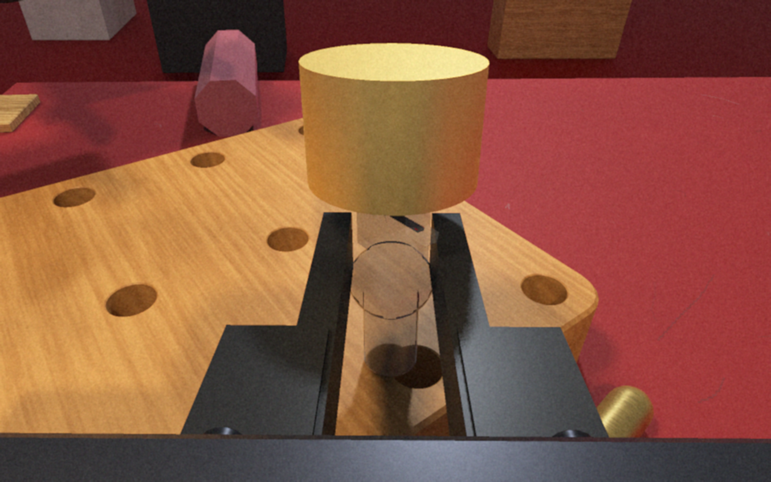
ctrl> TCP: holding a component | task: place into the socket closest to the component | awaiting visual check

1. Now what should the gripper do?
Tilt the component's top 2° to the right and 7° nearer to the camera, pivoting on its bottom. Move the component 7.1 mm to the right and 0.8 mm nearer to the camera. Then slide it straight in.
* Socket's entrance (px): (416, 366)
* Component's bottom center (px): (390, 358)
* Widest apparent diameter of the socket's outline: 54 px
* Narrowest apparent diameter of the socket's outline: 42 px
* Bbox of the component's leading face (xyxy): [365, 342, 415, 376]
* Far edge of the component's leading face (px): (392, 342)
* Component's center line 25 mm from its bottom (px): (391, 279)
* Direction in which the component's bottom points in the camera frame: [0.00, 0.87, 0.49]
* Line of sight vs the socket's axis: 40°
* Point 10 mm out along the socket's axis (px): (419, 339)
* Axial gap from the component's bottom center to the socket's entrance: 1.0 mm
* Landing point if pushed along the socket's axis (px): (390, 361)
